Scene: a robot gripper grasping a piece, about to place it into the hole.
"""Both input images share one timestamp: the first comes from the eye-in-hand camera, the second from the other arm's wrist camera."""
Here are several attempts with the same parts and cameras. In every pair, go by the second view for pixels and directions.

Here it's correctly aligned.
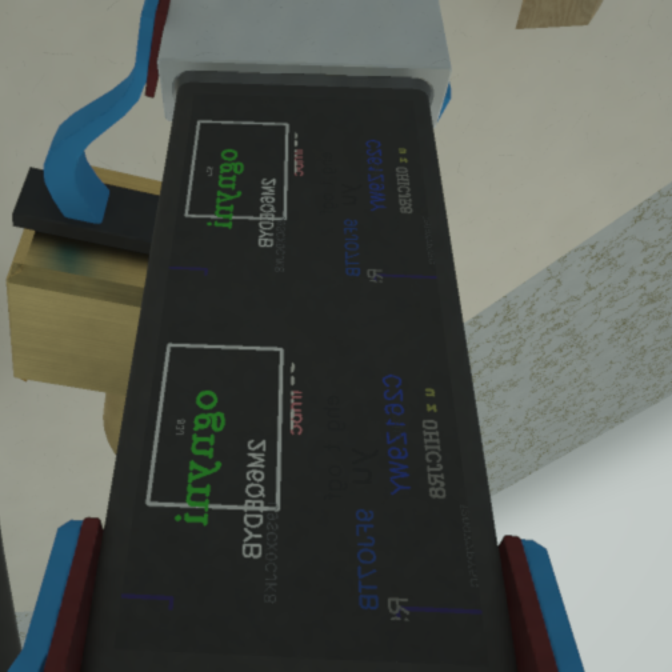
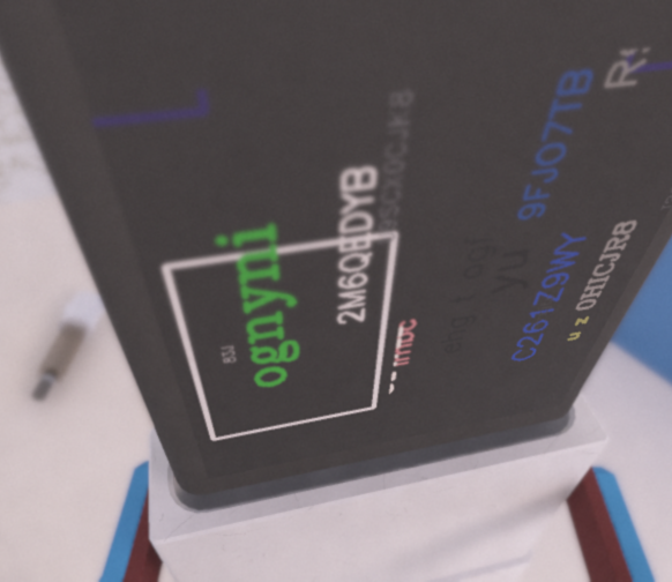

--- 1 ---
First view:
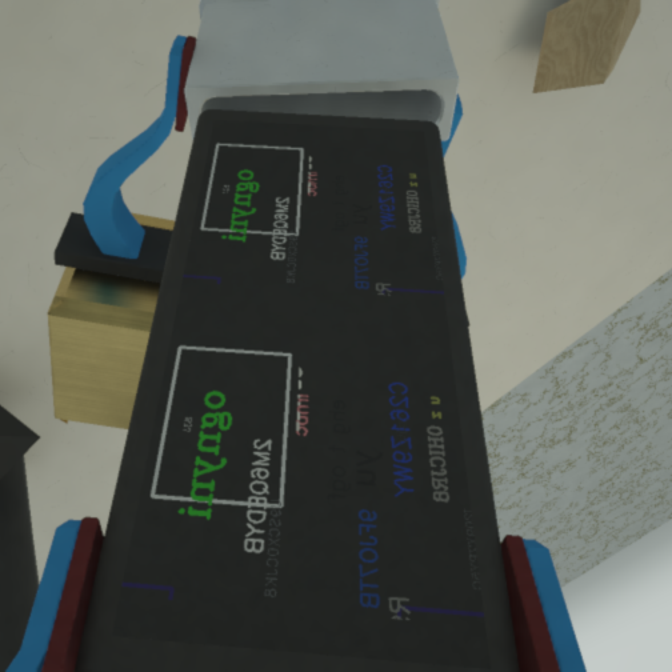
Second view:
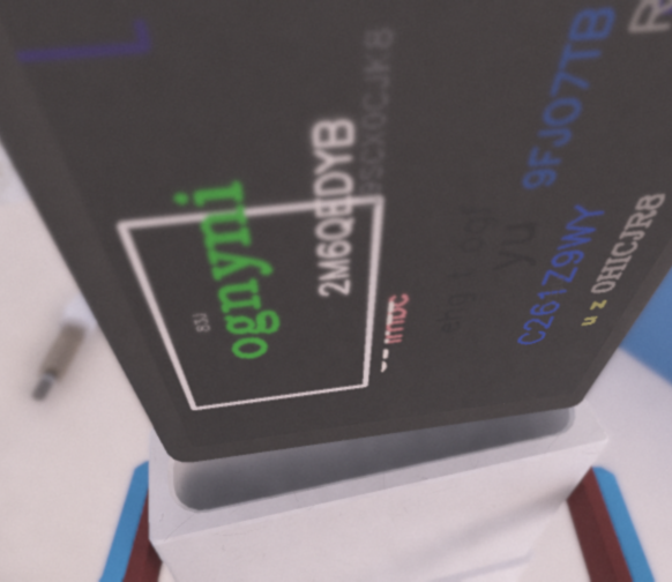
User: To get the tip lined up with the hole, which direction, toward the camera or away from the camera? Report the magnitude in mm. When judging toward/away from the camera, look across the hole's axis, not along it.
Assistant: 0.1 mm toward
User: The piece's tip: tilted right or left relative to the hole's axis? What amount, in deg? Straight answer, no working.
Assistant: 0°
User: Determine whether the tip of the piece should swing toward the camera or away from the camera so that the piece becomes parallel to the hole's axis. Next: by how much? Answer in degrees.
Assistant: 4° toward
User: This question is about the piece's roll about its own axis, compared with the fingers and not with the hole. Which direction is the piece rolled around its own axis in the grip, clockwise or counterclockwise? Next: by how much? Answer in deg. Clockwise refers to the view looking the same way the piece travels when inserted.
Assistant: 0°

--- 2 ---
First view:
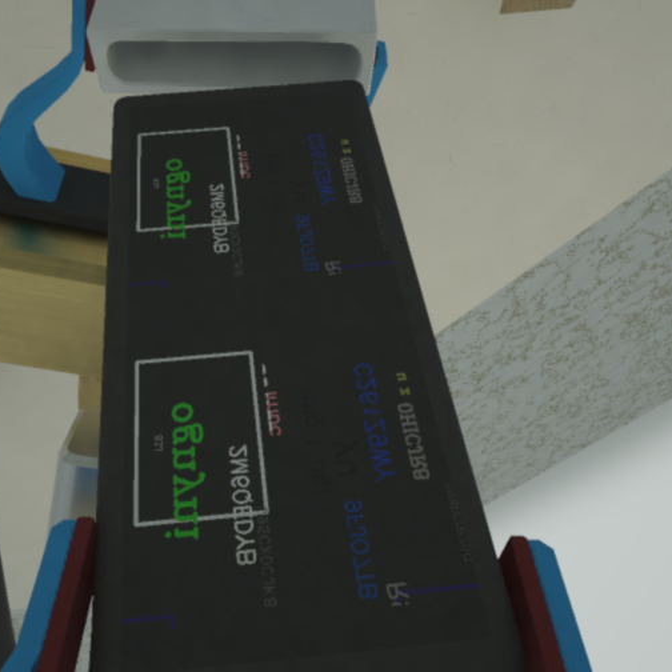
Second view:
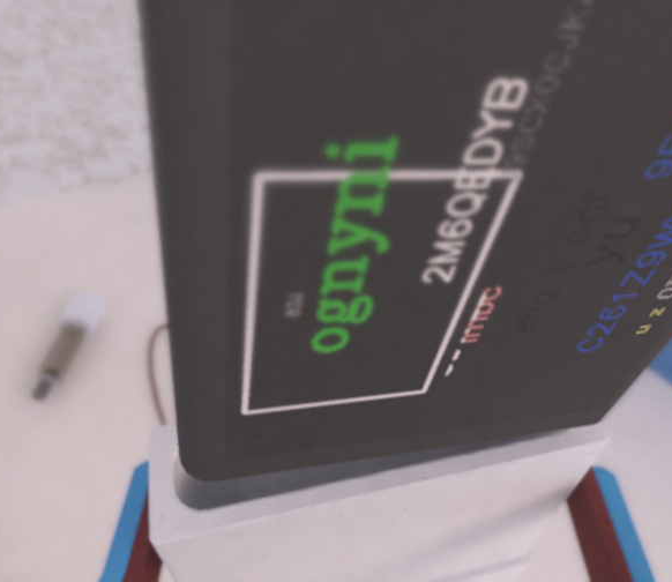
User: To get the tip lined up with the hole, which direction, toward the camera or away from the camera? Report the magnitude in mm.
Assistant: 2.4 mm away
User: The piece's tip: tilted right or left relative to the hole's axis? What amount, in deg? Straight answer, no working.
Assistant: 7° left
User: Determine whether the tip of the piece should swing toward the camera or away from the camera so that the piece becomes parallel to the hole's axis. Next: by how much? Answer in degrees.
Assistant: 3° away
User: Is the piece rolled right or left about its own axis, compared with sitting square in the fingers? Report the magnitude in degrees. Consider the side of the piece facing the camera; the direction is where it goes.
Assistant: 1° right

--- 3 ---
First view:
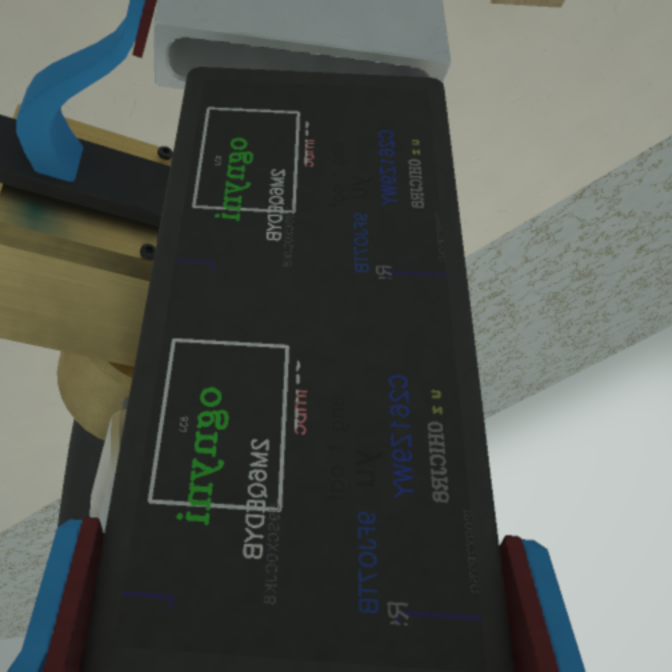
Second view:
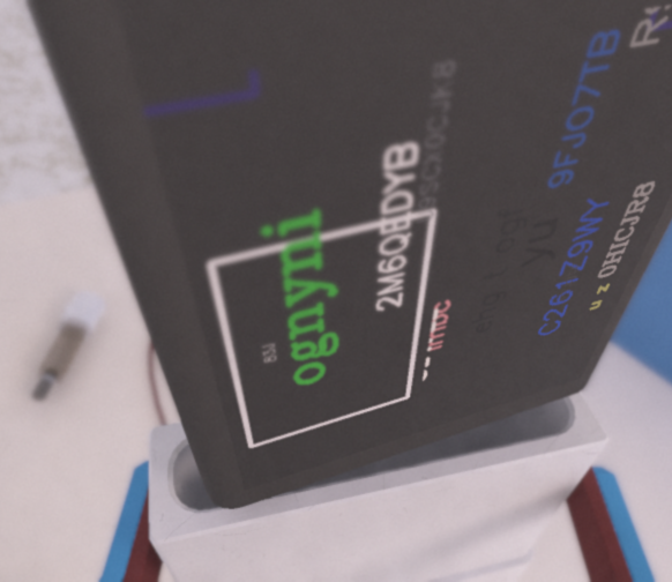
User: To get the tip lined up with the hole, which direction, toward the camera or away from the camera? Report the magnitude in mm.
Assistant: 1.1 mm toward
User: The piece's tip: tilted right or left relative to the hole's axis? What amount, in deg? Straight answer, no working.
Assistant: 2° right
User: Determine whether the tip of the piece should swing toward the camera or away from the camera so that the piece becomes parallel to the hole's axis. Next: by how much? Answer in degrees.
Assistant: 1° away
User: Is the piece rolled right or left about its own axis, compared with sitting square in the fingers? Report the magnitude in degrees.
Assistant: 0°

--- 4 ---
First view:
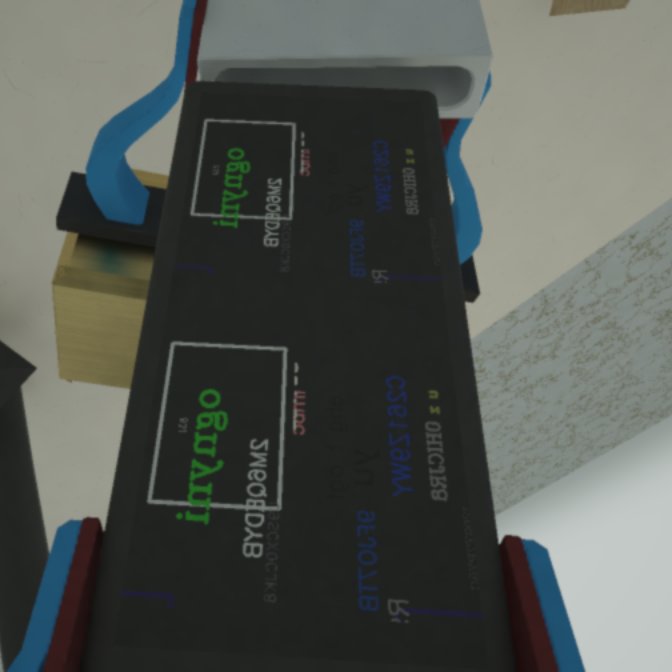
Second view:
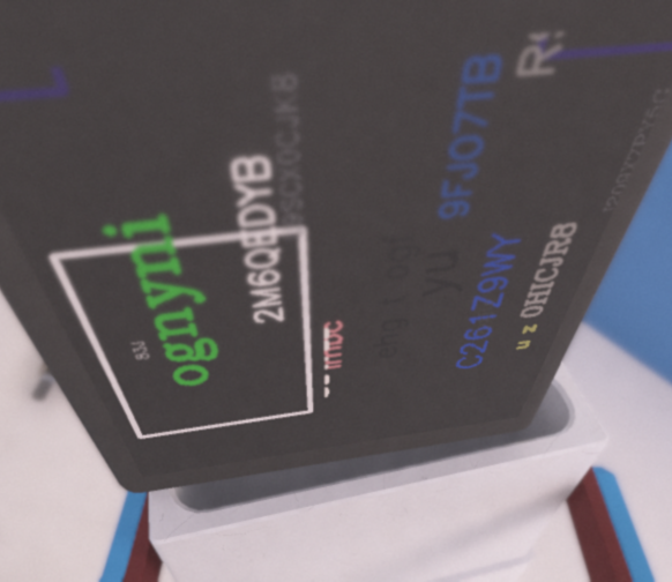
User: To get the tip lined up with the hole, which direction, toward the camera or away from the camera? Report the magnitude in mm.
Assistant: 2.5 mm away
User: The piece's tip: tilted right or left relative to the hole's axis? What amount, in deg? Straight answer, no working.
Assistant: 0°
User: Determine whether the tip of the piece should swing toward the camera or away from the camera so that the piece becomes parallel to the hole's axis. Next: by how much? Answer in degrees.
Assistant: 0°
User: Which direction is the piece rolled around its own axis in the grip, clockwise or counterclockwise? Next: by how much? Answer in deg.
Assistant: 0°

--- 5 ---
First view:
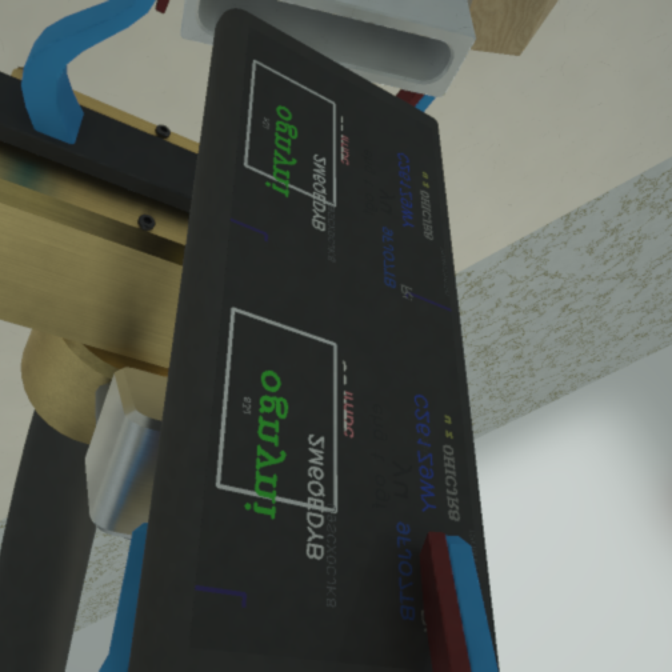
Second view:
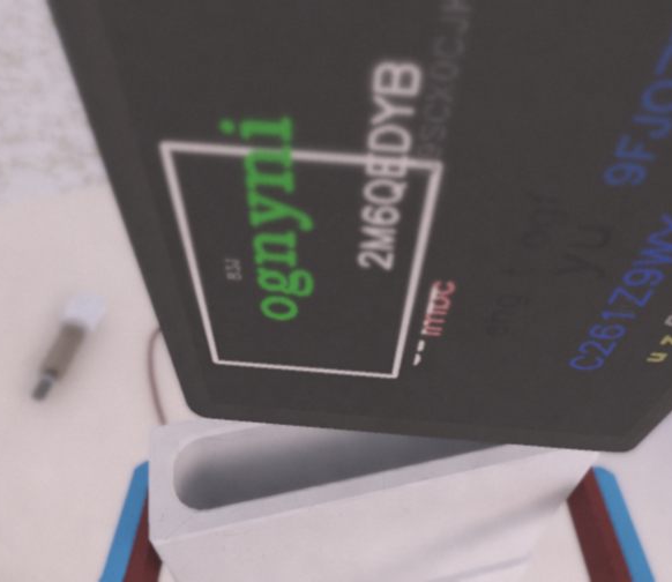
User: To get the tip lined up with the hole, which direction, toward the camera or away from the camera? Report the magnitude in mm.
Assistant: 1.3 mm away
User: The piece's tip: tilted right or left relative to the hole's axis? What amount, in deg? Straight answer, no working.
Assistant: 1° left
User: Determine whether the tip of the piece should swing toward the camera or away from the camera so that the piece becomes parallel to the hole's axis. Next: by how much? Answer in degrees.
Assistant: 3° toward
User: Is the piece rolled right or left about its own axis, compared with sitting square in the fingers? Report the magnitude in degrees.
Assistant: 30° left
